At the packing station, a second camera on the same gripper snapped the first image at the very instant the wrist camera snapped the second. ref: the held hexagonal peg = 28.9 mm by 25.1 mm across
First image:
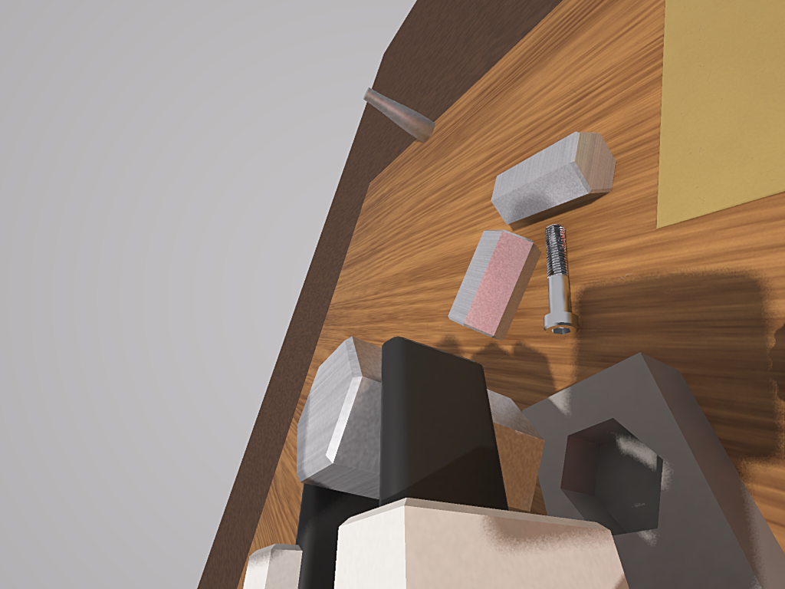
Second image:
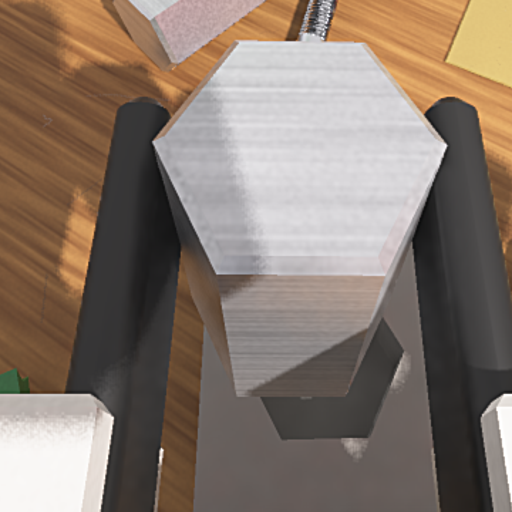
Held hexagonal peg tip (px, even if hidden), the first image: (500, 458)
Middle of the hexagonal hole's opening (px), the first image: (606, 475)
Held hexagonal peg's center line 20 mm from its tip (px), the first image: (433, 438)
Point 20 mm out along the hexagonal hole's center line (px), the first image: (554, 462)
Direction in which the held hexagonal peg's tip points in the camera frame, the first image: [0.85, 0.38, 0.37]
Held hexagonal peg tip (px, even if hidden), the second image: (291, 300)
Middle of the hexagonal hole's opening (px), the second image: (322, 352)
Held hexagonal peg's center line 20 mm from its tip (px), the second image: (294, 247)
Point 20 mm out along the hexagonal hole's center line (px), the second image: (326, 324)
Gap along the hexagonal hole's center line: 32.3 mm
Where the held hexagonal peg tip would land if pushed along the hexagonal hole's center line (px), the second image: (291, 351)
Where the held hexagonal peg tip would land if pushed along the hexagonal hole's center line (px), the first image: (587, 479)

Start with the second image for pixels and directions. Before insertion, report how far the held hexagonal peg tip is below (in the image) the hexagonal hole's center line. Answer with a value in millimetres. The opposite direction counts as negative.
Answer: -0.3

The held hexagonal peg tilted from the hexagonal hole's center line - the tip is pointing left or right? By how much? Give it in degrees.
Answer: Left, 1 degree

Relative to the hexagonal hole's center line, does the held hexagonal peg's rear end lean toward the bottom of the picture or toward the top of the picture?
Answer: Up

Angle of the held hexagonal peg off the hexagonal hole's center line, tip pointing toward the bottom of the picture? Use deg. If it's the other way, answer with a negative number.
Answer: 3

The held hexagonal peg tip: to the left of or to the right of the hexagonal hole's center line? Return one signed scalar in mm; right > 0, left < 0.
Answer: -5.7

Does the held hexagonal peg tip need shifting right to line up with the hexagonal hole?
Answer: Yes

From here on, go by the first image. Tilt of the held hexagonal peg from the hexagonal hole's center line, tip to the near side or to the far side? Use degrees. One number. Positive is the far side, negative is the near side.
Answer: 0
